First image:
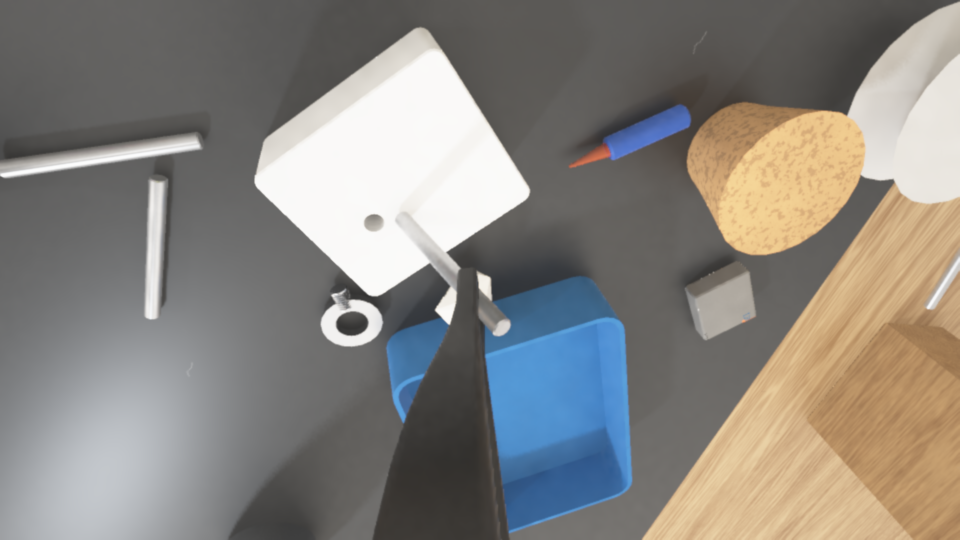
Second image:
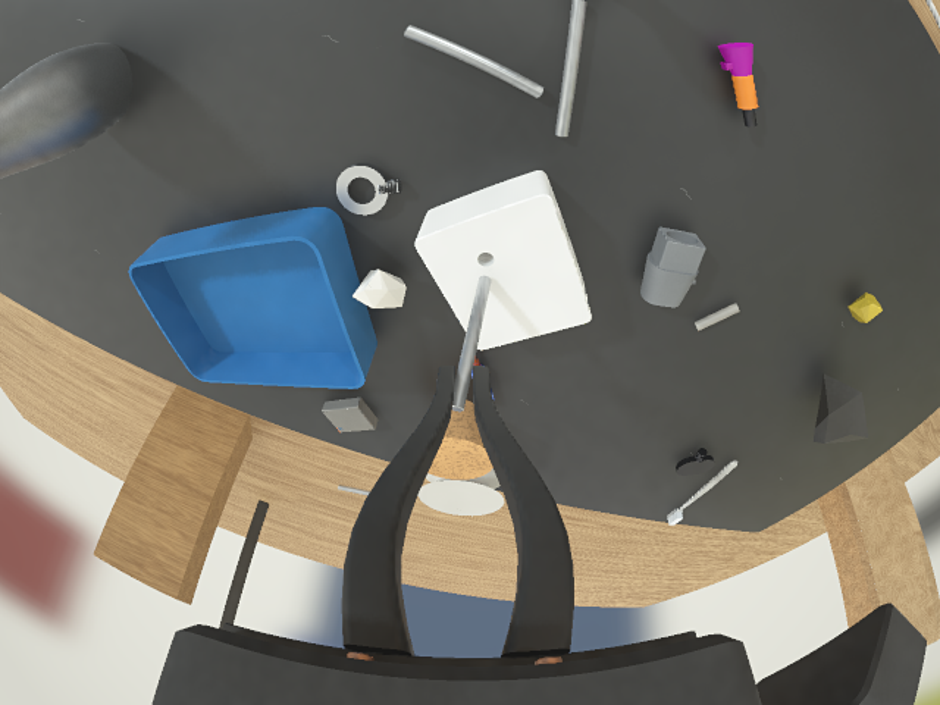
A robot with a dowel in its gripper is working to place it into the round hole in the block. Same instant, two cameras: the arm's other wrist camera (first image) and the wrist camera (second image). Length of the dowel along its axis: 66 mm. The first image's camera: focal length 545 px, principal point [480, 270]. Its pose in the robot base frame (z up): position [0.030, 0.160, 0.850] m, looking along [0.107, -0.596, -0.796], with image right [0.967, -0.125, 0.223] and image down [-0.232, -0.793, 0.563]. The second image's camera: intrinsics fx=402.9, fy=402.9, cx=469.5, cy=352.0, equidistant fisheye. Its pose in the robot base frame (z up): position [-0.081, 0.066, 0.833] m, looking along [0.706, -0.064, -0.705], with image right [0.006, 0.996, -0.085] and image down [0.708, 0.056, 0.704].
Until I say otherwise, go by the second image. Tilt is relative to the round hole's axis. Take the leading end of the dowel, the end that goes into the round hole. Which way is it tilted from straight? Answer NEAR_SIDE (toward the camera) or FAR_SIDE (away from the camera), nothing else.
NEAR_SIDE

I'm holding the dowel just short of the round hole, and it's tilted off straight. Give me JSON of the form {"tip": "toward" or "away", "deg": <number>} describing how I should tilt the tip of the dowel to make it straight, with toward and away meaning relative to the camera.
{"tip": "away", "deg": 19}

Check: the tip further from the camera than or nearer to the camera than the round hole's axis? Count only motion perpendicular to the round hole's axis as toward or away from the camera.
further

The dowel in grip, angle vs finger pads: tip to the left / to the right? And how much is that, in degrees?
right, 11°

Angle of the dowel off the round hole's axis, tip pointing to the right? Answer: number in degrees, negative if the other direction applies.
6

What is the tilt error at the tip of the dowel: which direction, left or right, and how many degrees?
Right, 6°
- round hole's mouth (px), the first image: [374, 223]
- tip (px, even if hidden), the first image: [401, 218]
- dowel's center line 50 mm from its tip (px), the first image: [474, 297]
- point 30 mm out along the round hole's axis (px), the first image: [380, 269]
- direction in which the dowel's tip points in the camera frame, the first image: [-0.54, -0.55, 0.64]
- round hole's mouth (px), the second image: [485, 259]
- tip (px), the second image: [485, 278]
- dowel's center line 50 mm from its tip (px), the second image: [463, 374]
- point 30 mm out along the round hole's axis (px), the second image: [481, 298]
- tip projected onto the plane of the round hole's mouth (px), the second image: [485, 277]
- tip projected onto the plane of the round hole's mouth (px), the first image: [401, 216]

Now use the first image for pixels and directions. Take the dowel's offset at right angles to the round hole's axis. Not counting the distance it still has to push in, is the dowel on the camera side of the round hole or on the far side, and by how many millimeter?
On the camera side, 0.7 mm.

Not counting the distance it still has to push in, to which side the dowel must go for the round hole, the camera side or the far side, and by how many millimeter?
To the far side, 0.7 mm.

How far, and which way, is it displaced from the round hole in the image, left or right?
10.2 mm right

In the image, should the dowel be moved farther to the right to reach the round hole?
No
